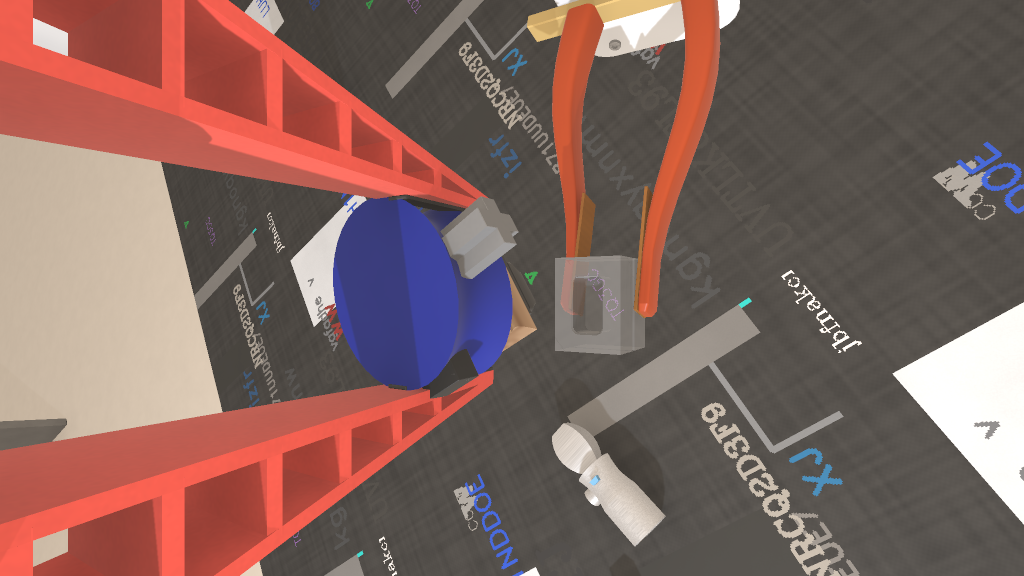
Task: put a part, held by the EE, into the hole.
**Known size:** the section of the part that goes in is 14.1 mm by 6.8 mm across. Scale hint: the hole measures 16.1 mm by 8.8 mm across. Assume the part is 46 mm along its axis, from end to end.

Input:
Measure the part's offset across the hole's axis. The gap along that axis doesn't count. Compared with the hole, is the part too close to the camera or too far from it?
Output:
Too far
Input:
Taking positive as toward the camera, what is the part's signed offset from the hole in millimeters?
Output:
-10.0 mm
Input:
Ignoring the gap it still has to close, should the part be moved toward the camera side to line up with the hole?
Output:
Yes
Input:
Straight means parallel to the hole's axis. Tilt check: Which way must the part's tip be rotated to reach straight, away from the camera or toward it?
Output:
The tip must be rotated 2° away from the camera.
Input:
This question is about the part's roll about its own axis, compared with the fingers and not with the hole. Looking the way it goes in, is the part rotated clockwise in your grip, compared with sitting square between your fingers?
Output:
No
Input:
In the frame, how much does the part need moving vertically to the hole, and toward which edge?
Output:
3.9 mm, toward the bottom edge
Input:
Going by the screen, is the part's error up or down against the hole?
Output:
The error is up on the screen.
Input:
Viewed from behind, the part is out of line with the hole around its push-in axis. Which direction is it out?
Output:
Counterclockwise
